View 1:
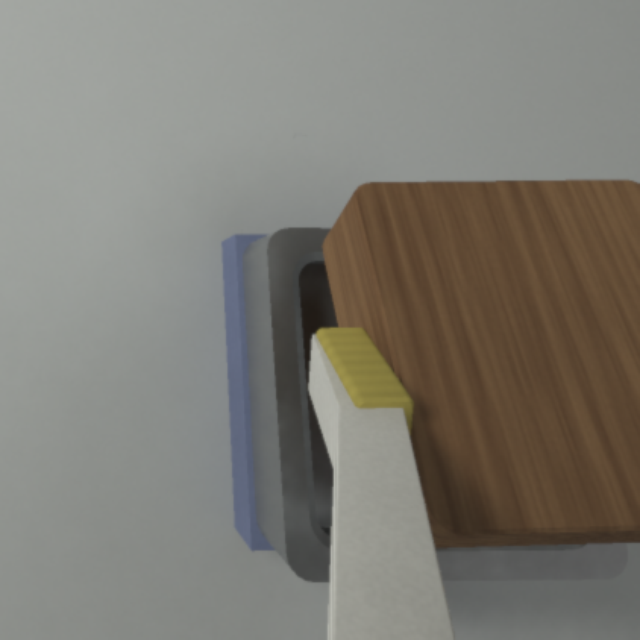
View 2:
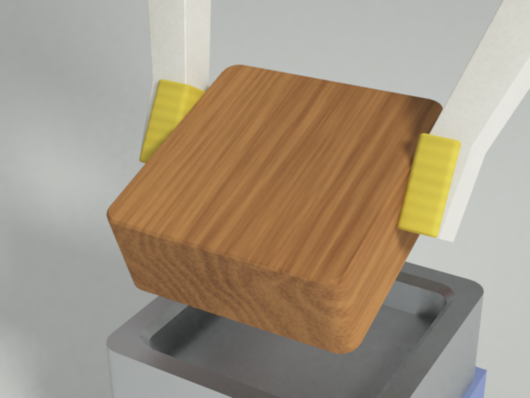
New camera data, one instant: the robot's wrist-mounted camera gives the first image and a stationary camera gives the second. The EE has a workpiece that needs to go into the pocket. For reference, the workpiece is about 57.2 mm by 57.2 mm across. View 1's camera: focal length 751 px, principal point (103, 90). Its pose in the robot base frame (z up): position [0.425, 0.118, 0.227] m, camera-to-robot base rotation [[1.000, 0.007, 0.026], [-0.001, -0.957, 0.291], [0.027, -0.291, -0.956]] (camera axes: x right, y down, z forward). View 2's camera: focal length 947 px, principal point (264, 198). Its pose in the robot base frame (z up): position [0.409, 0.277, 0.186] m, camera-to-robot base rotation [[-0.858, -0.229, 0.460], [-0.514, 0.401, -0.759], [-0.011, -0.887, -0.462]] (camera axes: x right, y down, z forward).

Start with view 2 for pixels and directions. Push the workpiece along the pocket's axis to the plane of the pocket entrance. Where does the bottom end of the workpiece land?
(292, 327)

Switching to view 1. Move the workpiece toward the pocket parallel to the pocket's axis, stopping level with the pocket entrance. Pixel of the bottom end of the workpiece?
(431, 362)

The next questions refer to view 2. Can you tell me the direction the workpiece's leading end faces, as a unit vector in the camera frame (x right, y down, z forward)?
[0.17, 0.71, 0.68]

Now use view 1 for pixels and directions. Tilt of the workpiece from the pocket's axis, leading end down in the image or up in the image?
Down

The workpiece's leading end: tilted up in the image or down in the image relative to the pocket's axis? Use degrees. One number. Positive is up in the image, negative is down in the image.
-18.6

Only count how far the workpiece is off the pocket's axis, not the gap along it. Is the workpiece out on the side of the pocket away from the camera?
No

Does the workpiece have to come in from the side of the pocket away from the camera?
No

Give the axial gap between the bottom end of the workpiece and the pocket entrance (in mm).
27.5

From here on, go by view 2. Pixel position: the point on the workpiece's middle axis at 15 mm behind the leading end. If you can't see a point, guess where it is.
(282, 184)

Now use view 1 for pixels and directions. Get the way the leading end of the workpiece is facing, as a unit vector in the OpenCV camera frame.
[-0.02, 0.58, 0.81]

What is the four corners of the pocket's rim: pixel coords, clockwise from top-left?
(299, 260), (544, 260), (591, 539), (320, 541)

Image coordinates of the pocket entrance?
(438, 393)

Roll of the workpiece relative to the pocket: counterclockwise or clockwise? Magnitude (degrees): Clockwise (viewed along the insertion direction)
0.9° counterclockwise

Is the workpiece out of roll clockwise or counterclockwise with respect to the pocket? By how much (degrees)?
0.9° counterclockwise

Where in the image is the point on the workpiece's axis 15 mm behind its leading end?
(534, 345)

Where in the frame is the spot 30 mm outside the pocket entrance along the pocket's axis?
(512, 408)

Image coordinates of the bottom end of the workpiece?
(495, 370)

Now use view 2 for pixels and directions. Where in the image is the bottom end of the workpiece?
(292, 230)

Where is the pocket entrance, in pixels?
(302, 313)

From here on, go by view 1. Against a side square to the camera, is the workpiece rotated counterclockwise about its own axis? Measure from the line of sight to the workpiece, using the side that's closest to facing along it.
No
